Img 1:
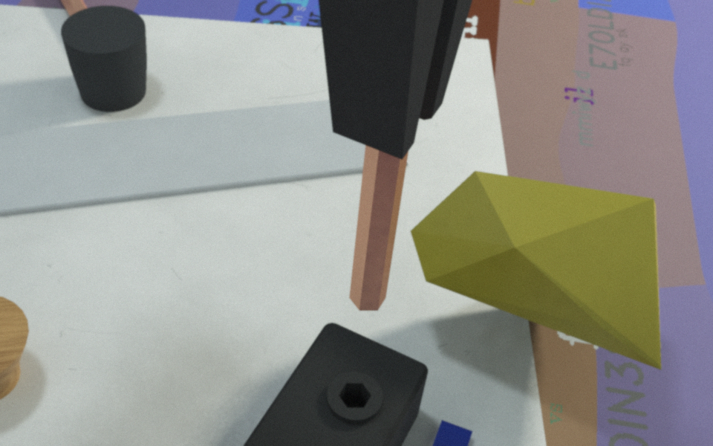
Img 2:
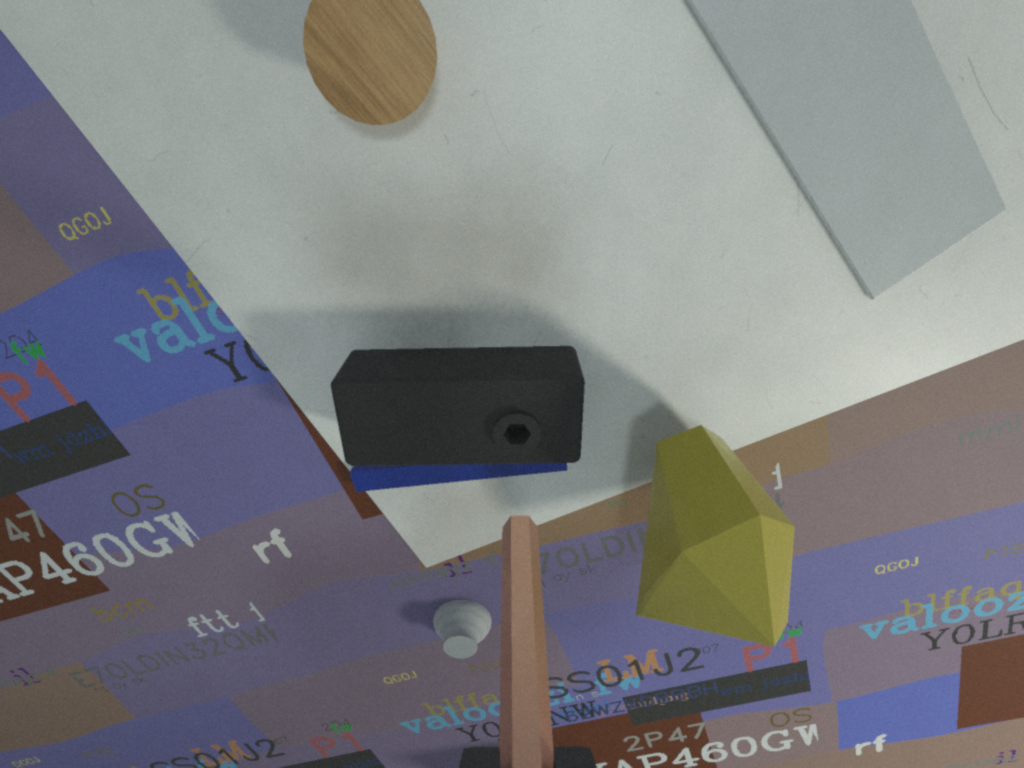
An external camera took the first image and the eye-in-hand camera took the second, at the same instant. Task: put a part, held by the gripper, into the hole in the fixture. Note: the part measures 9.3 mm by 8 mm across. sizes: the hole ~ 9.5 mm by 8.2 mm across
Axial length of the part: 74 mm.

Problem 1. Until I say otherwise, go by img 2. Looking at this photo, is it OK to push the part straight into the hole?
Yes. It's lined up and straight, so push it straight in.
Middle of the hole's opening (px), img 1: (354, 395)
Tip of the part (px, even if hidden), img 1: (367, 299)
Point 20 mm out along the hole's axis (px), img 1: (360, 355)
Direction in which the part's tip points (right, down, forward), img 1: [-0.07, 0.68, 0.73]
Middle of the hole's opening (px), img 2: (517, 434)
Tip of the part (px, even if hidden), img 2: (519, 525)
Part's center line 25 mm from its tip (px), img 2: (522, 604)
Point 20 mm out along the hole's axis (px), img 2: (518, 469)
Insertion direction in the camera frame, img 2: [0.01, -0.46, 0.89]
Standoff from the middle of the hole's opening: 44.5 mm
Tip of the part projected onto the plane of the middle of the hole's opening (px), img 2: (517, 434)
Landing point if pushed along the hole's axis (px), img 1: (354, 395)
